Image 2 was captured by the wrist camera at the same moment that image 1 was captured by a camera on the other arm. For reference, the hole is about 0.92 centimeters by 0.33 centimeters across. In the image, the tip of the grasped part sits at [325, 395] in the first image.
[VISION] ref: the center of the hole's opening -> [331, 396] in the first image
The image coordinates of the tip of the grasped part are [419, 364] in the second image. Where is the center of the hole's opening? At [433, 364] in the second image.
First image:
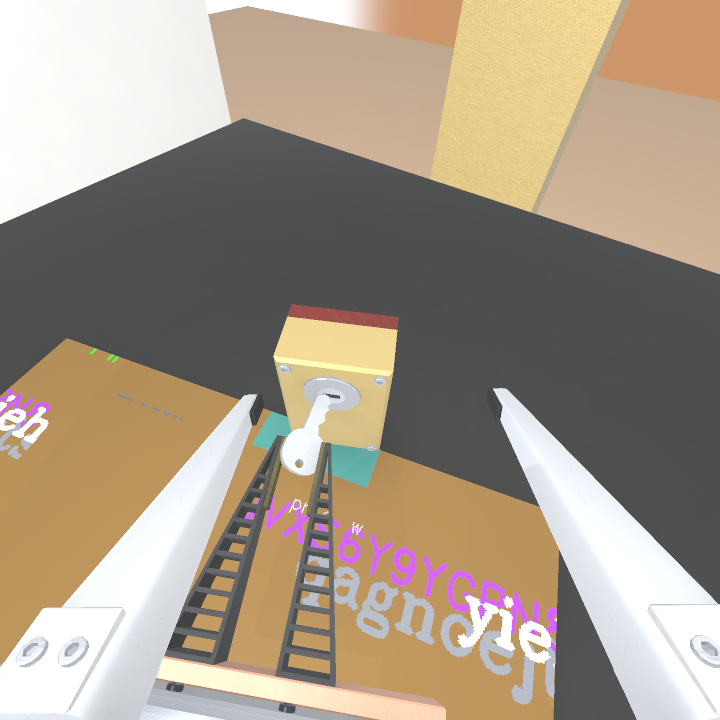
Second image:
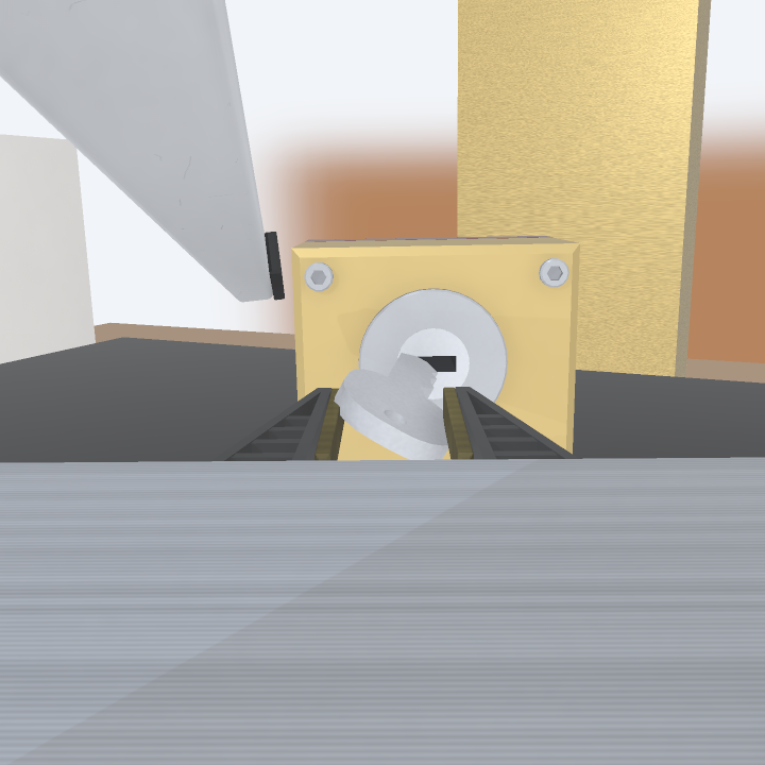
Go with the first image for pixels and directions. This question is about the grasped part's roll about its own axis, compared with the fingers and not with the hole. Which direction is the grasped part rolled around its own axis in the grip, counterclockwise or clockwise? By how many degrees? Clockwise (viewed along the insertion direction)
28° clockwise
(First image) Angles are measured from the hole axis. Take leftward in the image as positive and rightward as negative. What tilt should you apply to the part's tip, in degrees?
9°
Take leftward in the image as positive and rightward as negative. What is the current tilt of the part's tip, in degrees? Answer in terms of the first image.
-9°
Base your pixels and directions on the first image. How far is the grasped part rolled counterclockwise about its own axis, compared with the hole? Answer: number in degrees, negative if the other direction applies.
-29
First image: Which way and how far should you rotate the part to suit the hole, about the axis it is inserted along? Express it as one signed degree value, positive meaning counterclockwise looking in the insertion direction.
+29°
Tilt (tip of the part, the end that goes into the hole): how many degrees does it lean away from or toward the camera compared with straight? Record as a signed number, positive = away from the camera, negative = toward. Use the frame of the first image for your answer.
-5°
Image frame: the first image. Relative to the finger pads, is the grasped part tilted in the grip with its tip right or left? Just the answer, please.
Right
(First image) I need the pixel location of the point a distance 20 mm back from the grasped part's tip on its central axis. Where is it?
[311, 430]
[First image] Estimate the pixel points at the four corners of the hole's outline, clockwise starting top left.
[322, 393], [340, 395], [340, 398], [322, 396]
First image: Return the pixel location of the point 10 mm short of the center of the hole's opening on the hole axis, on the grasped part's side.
[327, 412]
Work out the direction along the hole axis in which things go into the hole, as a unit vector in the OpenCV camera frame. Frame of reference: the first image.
[0.13, -0.78, 0.61]
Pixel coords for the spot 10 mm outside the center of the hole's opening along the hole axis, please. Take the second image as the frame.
[436, 374]
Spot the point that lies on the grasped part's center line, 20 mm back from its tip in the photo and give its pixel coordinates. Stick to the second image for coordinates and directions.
[405, 394]
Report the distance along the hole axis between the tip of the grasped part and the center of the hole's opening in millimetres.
0 mm
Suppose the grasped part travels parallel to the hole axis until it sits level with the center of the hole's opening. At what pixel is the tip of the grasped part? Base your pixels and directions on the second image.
[419, 364]
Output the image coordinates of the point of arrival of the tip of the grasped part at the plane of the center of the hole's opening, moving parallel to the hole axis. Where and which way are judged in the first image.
[325, 395]
